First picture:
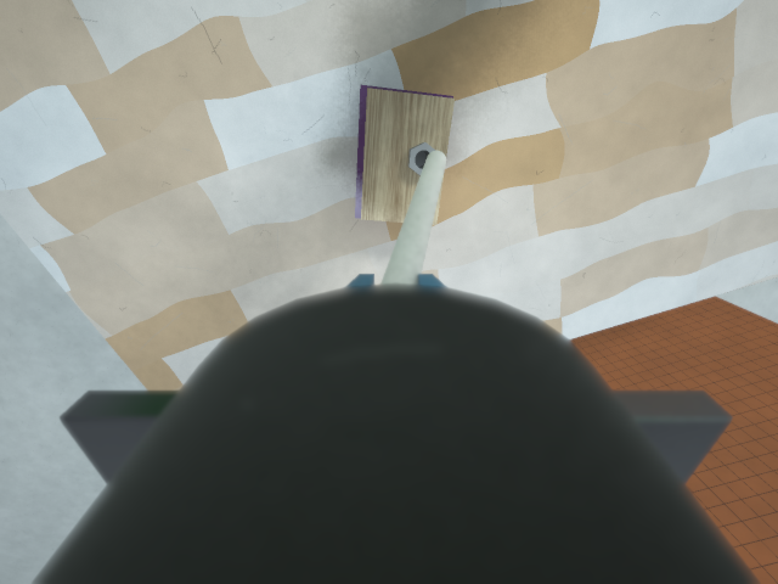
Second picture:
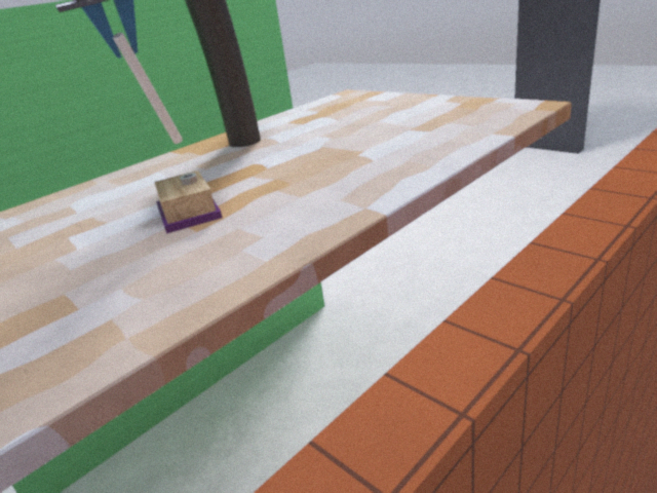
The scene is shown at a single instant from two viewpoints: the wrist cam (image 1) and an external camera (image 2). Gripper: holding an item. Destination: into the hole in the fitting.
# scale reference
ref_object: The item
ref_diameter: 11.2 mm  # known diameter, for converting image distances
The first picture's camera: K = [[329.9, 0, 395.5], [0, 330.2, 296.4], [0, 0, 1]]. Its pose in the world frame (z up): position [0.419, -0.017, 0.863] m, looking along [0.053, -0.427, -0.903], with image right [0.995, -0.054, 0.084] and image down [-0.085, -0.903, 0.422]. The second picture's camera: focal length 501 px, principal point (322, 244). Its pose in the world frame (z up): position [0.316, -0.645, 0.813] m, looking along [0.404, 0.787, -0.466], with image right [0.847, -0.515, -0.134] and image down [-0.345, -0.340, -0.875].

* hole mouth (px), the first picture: (423, 159)
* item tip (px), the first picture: (436, 160)
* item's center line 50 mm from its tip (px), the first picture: (425, 197)
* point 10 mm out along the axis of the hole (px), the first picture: (425, 160)
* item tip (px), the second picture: (178, 140)
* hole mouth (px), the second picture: (188, 175)
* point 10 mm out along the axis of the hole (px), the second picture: (185, 168)
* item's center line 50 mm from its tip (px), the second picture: (158, 106)
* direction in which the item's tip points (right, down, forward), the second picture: [0.24, 0.63, 0.74]
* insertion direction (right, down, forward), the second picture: [0.13, 0.87, 0.47]
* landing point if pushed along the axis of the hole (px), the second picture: (187, 175)
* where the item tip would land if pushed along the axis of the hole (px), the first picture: (423, 157)
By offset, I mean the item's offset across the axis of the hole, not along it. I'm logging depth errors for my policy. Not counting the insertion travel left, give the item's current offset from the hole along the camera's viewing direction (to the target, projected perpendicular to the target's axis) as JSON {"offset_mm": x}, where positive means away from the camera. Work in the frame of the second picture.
{"offset_mm": 1.4}
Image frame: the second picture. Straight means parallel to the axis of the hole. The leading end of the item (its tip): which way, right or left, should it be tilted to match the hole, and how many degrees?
Left, 13°
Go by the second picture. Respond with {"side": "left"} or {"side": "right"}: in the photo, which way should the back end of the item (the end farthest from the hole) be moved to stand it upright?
{"side": "right"}
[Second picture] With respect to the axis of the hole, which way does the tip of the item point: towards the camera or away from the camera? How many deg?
away, 18°
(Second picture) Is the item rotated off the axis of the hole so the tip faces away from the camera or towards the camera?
away
